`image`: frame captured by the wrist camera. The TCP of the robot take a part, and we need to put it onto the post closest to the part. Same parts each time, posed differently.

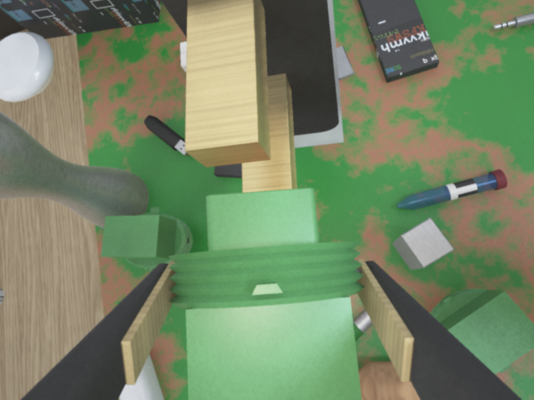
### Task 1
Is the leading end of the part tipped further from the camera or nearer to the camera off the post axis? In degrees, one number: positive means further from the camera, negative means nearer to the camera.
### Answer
-2

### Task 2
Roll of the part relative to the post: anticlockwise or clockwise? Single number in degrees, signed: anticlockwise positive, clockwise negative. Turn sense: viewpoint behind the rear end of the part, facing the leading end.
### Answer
-13

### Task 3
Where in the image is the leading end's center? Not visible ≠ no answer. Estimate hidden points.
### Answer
[260, 199]

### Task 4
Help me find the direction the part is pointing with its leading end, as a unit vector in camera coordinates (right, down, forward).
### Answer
[-0.07, -0.98, 0.19]

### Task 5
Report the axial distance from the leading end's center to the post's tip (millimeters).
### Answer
11

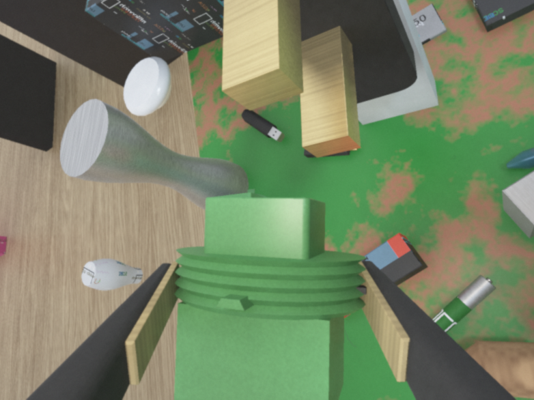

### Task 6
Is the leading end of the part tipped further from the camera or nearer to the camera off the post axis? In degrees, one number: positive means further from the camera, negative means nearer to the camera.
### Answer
-12

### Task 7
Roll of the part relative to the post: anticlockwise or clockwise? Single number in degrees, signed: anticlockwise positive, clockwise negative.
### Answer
-14

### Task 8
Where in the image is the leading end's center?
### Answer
[268, 199]

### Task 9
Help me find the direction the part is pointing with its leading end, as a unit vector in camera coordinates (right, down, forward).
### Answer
[0.03, -1.00, 0.06]

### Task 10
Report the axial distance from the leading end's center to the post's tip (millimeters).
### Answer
33

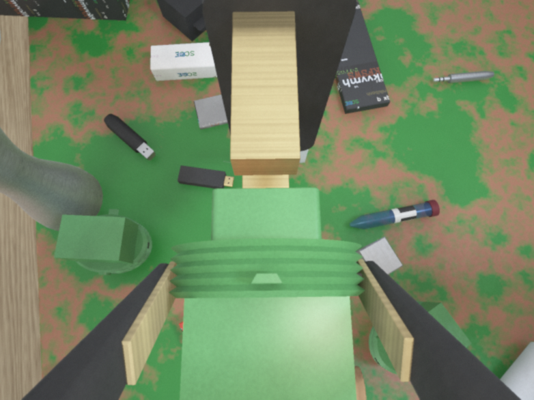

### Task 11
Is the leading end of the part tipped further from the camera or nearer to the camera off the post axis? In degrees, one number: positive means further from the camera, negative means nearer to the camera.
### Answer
0

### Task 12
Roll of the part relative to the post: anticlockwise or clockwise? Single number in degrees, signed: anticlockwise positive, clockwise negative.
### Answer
0

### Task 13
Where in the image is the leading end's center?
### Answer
[265, 198]

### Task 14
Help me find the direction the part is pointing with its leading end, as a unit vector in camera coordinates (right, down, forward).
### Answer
[-0.01, -0.96, 0.26]

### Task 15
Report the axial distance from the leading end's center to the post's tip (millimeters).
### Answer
10

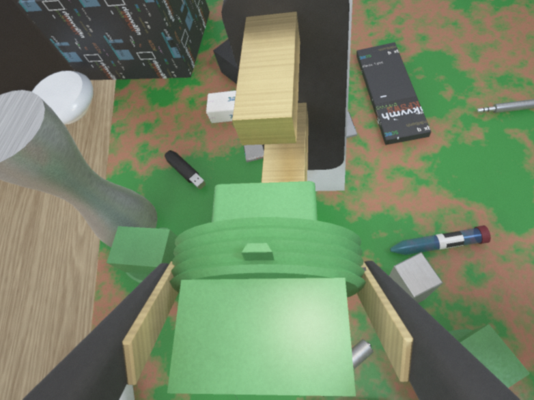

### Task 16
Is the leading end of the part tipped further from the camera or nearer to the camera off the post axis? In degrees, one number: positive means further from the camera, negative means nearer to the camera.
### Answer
2

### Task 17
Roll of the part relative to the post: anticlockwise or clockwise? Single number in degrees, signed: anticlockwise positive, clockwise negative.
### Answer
-4

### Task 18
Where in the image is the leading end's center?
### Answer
[267, 201]

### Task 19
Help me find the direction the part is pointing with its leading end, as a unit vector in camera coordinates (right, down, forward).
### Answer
[0.01, -0.88, 0.47]

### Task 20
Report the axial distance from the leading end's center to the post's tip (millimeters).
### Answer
27

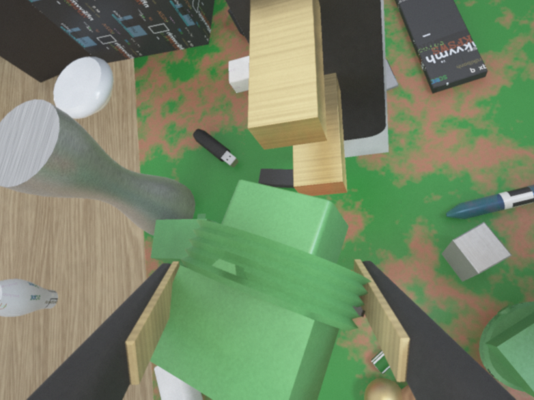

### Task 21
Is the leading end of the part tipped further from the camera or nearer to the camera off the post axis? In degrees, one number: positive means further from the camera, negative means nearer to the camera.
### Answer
-3

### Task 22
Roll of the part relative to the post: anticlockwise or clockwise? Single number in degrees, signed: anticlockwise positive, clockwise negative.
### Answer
5

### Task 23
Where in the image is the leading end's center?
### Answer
[295, 203]

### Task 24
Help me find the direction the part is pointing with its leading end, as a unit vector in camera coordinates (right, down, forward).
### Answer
[0.35, -0.91, 0.22]

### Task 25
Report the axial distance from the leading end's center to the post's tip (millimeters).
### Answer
19

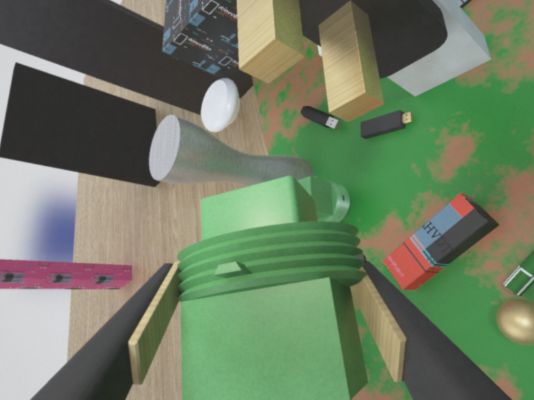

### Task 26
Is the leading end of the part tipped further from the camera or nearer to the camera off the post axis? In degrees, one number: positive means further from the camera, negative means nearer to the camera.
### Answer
4

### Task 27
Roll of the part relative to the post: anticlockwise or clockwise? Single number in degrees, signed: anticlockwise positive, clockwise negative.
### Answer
-27

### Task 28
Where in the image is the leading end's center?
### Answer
[259, 200]

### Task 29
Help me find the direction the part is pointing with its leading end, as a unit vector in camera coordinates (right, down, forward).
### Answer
[-0.10, -0.92, 0.37]

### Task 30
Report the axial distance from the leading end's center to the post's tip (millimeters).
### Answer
55

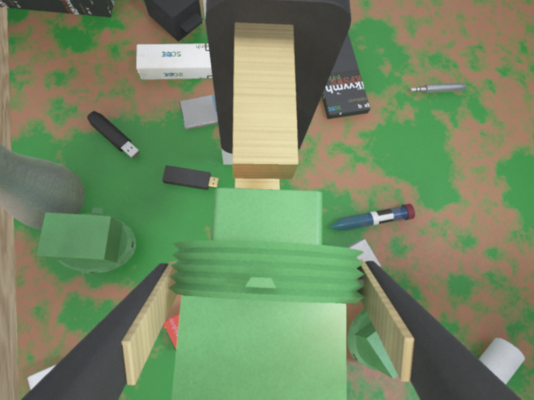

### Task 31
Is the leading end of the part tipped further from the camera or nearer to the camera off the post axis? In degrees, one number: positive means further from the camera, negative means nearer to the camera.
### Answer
-2

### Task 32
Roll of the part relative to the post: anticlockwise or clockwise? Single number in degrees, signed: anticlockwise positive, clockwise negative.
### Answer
7

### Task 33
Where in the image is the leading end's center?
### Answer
[269, 198]

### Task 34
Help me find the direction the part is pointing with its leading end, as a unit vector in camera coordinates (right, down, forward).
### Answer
[0.05, -0.97, 0.23]

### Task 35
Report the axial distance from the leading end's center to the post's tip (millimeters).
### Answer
11

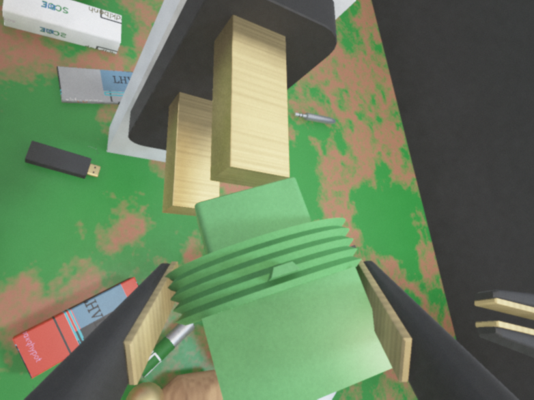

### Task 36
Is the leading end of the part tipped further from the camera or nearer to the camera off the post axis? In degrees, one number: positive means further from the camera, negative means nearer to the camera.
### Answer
3

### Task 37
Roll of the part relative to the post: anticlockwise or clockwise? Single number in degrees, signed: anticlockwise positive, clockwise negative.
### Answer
23

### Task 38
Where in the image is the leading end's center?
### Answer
[243, 202]

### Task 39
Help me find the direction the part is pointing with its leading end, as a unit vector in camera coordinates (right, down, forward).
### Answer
[-0.32, -0.91, 0.28]

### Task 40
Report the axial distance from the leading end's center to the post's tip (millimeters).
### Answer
8
